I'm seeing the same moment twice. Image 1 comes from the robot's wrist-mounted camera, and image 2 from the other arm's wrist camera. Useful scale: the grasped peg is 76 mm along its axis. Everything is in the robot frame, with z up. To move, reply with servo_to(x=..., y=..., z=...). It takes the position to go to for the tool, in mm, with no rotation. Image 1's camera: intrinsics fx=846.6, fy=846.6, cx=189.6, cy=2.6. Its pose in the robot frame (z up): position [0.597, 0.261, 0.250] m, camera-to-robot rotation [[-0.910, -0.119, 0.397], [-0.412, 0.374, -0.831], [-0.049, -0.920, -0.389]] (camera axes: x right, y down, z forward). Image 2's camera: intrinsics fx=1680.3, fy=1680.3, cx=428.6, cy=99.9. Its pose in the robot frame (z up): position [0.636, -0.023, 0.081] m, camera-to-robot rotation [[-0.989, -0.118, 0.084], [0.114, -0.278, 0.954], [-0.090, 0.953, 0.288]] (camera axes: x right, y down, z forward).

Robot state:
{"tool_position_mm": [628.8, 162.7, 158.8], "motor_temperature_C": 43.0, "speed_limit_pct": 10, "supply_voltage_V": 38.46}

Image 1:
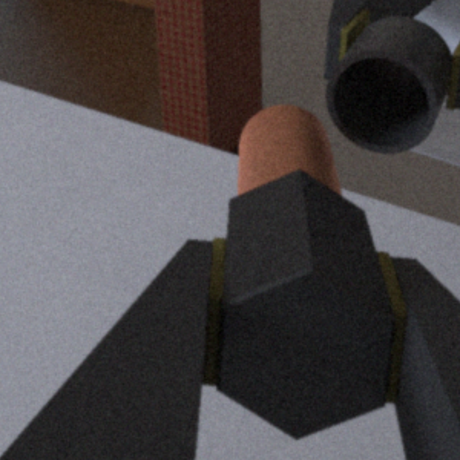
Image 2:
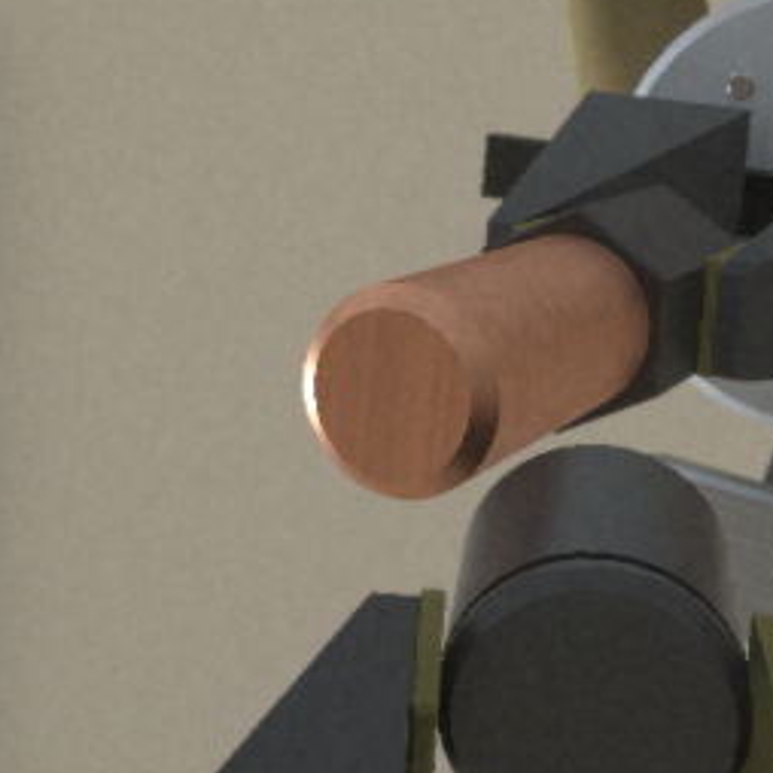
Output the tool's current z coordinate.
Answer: 158.8
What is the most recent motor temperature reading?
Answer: 43.0 C
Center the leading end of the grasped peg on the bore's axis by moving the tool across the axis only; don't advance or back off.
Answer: servo_to(x=609.2, y=161.6, z=171.0)
